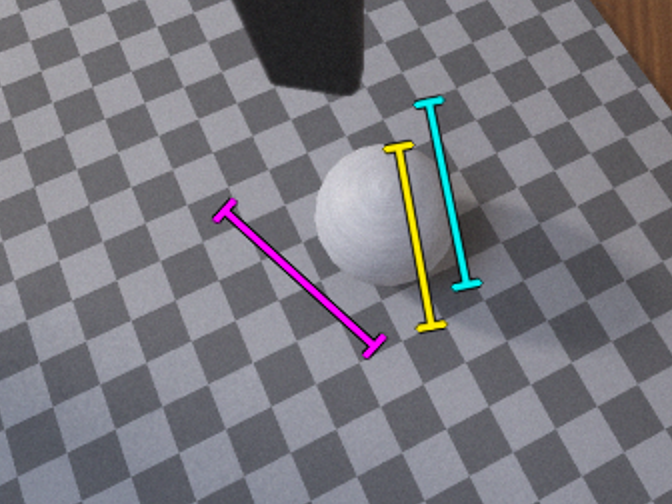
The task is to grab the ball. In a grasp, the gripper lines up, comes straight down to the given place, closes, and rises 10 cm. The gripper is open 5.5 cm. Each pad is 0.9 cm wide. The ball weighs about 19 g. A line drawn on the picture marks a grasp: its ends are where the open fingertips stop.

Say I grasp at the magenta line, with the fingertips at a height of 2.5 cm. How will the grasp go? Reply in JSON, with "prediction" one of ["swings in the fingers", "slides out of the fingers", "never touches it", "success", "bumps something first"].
{"prediction": "never touches it"}
